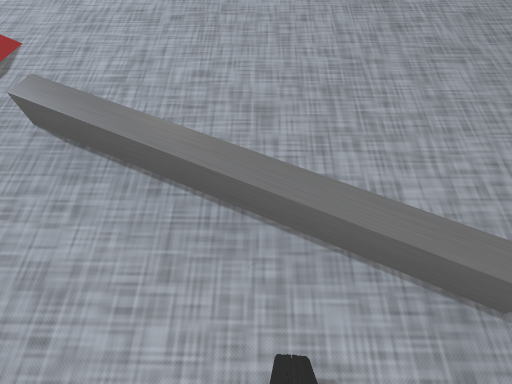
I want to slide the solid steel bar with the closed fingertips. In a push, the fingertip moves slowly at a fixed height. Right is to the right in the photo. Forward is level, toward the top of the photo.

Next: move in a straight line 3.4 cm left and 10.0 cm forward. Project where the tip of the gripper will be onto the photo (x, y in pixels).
(214, 146)

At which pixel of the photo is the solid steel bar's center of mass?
(228, 173)

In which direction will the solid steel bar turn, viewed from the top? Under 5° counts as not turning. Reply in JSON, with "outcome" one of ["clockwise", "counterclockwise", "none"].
{"outcome": "none"}

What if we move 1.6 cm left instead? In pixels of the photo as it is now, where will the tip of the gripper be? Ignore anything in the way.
(247, 360)

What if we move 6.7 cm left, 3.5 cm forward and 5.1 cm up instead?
(59, 201)
